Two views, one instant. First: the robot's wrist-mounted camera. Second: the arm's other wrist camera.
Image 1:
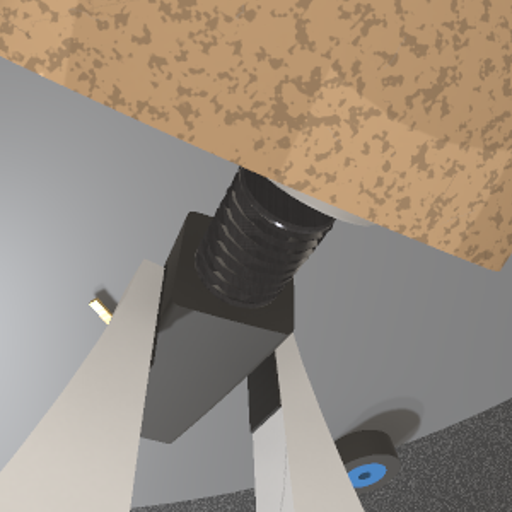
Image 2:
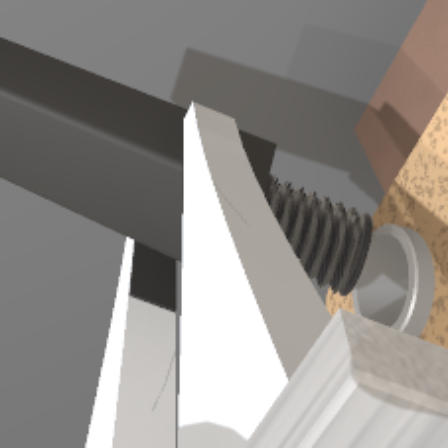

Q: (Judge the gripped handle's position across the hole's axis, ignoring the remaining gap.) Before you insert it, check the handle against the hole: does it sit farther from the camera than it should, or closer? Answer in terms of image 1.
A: Farther
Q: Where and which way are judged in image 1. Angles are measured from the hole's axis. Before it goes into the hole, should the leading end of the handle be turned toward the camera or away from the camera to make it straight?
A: away
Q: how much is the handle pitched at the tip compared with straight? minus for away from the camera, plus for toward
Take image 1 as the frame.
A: +20°
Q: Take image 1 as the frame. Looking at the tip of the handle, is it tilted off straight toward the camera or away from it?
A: Toward
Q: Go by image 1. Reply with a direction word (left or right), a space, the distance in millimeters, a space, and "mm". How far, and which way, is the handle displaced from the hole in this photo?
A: left 2.1 mm
